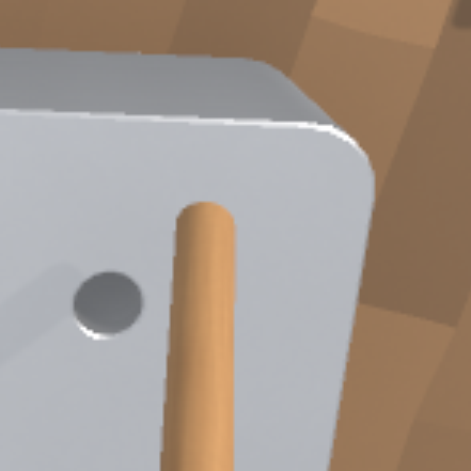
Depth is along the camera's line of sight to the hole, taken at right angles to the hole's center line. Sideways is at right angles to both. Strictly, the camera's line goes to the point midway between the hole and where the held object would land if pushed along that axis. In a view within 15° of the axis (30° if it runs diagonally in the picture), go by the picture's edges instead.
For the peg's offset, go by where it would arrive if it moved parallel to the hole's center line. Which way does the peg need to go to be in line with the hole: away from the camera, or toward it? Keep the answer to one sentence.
It needs to go away from the camera.

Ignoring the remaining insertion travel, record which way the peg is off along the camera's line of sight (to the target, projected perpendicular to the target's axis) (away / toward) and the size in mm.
Toward, 5.6 mm

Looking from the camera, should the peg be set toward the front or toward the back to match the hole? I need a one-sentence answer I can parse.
It should be set toward the back.

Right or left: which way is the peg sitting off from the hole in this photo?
right

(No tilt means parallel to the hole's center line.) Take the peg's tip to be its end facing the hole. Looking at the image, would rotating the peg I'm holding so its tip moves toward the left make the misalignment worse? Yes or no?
No

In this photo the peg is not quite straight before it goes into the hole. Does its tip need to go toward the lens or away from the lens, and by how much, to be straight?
Away from the lens, 5.2°
